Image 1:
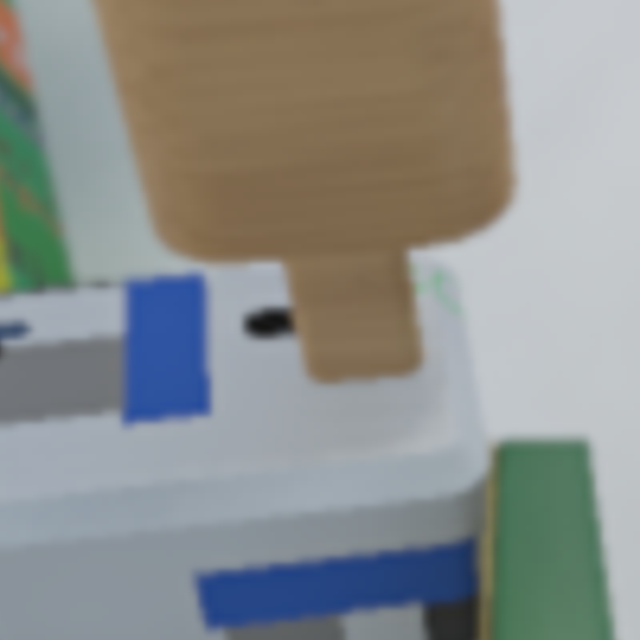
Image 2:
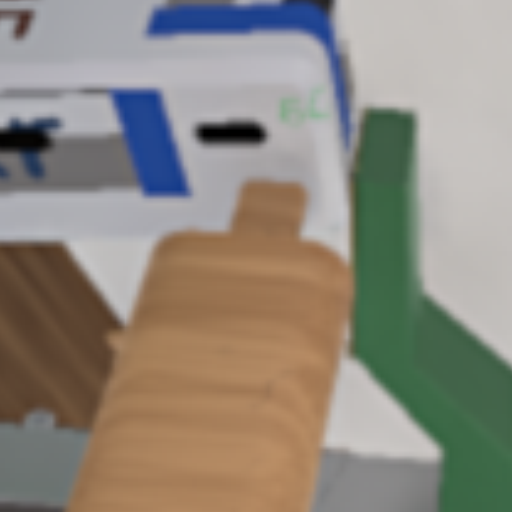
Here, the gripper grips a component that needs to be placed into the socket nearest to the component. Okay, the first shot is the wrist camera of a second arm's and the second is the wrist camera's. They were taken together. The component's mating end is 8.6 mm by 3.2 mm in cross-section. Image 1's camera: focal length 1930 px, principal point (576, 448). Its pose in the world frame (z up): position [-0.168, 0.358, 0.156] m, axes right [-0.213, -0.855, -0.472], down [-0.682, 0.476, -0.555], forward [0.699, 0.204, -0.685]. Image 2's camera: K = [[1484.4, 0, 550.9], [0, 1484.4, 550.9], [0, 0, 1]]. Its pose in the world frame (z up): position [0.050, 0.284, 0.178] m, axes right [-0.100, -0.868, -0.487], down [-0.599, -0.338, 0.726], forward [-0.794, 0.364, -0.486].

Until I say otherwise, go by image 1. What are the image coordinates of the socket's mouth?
(302, 319)

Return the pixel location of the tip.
(365, 365)

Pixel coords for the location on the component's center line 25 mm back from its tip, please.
(312, 67)

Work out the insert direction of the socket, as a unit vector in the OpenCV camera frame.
[0.00, 0.72, 0.70]

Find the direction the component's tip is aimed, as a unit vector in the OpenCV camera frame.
[0.05, 0.71, 0.71]

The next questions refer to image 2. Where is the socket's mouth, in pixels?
(230, 133)

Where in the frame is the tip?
(275, 190)

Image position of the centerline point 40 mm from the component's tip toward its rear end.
(210, 434)

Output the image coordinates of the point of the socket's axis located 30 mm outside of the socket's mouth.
(191, 308)

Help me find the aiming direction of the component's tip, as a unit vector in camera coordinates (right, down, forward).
[0.06, -0.80, 0.60]

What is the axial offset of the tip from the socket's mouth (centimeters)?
0.15 cm

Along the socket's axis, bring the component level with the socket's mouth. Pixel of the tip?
(276, 182)

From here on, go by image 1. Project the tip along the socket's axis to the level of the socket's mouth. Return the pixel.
(366, 381)

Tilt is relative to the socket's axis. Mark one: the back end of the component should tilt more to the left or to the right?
right

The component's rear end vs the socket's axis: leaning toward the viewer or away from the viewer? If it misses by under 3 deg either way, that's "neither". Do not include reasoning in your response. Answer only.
neither

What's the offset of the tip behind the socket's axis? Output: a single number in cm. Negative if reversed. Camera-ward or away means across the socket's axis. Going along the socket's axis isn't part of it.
-0.76

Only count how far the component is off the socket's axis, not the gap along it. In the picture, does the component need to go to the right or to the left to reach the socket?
It needs to go to the left.

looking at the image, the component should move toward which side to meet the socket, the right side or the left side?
the left side
